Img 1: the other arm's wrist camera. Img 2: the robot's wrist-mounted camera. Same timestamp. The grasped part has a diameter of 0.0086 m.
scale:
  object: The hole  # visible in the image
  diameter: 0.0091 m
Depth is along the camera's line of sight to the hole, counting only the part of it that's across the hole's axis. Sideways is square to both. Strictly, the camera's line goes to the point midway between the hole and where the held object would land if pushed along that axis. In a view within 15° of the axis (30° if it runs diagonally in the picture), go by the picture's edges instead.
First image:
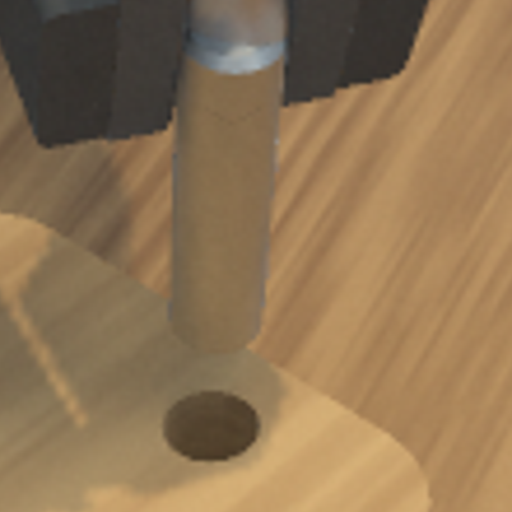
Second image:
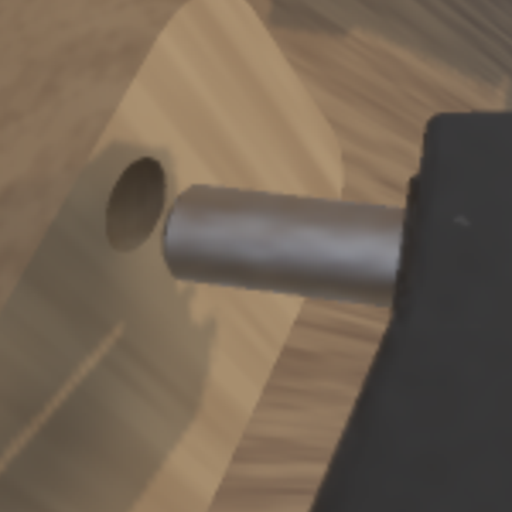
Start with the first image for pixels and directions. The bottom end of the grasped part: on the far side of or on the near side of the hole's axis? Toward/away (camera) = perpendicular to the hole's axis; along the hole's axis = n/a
Far side
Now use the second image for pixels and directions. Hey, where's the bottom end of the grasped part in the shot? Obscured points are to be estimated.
(181, 230)
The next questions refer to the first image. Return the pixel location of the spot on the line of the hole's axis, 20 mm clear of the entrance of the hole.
(204, 262)
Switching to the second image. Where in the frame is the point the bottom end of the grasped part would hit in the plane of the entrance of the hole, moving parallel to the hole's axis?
(104, 211)
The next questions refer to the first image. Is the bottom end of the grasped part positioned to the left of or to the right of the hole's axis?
Right
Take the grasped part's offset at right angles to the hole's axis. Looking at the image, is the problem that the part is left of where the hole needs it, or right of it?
It's right of it.
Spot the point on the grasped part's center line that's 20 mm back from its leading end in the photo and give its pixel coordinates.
(224, 167)
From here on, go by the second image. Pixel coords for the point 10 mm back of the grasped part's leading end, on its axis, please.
(283, 243)
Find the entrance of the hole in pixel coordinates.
(136, 204)
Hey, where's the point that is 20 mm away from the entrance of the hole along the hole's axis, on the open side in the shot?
(319, 249)
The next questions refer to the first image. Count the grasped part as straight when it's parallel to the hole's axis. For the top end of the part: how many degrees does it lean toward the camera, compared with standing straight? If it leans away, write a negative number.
+7°
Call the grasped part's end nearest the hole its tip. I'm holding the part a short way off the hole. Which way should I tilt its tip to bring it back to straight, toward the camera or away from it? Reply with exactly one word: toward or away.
toward
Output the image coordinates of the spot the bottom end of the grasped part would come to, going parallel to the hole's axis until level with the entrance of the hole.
(217, 389)
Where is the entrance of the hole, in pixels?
(210, 426)
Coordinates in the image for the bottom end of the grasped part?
(215, 322)
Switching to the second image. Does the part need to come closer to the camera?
No.
